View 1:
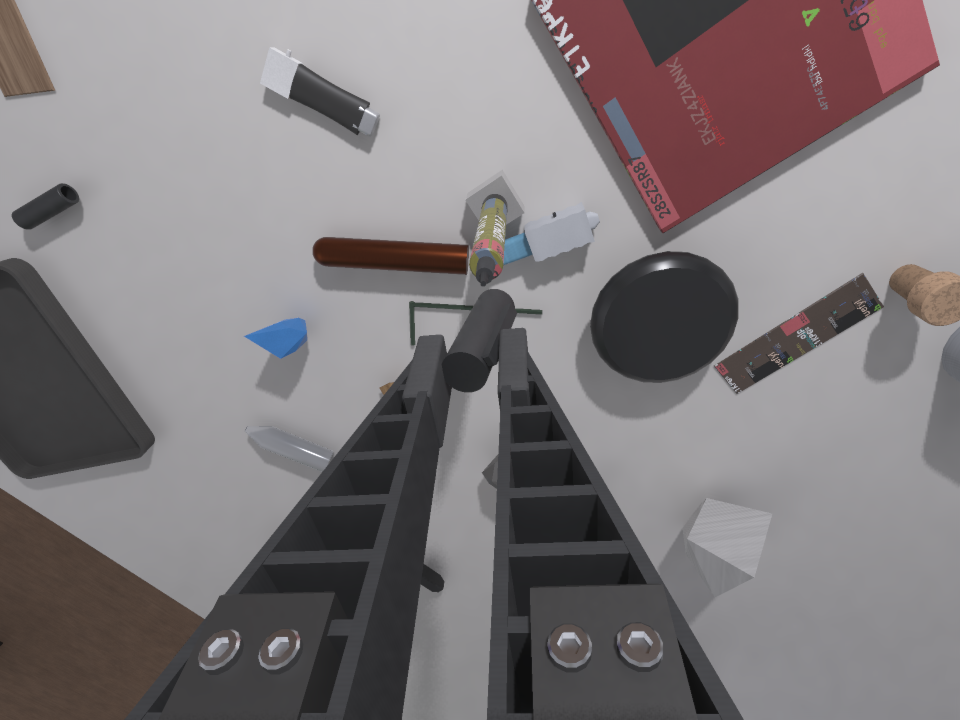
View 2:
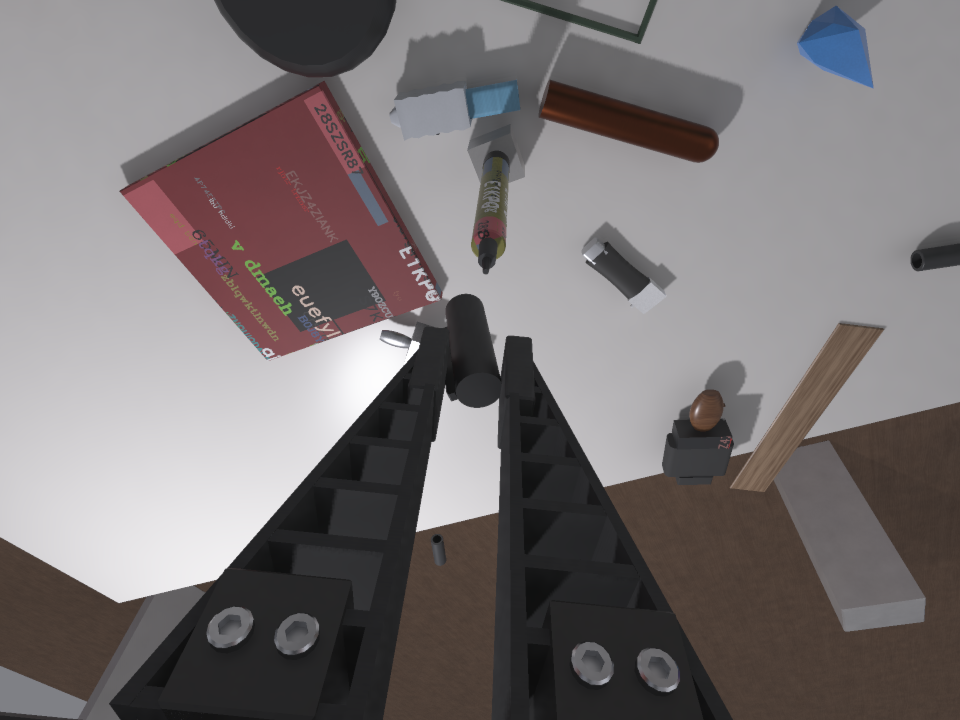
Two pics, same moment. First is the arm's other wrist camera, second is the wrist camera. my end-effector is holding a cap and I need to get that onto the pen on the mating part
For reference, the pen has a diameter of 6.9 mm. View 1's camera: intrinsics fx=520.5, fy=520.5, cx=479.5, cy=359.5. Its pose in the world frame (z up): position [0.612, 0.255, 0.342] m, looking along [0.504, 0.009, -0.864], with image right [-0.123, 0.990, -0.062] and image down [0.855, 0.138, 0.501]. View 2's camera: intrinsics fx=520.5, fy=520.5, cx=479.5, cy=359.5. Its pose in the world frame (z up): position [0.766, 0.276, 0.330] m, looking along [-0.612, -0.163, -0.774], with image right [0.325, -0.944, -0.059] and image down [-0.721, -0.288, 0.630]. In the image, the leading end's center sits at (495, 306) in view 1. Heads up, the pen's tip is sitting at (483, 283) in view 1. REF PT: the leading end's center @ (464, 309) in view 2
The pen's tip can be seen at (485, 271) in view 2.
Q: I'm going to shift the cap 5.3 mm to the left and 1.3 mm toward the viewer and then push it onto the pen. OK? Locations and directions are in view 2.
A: No. That move goes the wrong way. Tilt the cap's back end 10° to the left, pivoting on its leading end. Shift the cap 5.3 mm to the right and 1.3 mm toward the viewer. Then push it straight on.
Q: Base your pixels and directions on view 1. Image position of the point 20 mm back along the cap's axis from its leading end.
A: (480, 338)
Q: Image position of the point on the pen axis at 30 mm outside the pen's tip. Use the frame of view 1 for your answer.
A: (477, 322)
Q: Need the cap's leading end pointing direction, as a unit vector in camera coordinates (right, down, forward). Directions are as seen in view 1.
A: [0.24, -0.52, 0.82]
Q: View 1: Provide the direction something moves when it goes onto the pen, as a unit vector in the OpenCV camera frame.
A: [0.06, -0.50, 0.86]
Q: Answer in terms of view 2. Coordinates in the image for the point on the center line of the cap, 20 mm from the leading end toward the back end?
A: (471, 349)
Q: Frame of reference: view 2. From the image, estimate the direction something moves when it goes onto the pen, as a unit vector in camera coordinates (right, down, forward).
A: [0.06, -0.63, 0.77]
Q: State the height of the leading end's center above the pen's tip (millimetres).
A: 22.4
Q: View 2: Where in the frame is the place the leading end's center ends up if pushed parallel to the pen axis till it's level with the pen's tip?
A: (469, 273)
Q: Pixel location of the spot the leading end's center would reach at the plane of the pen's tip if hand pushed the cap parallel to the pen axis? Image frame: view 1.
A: (498, 279)
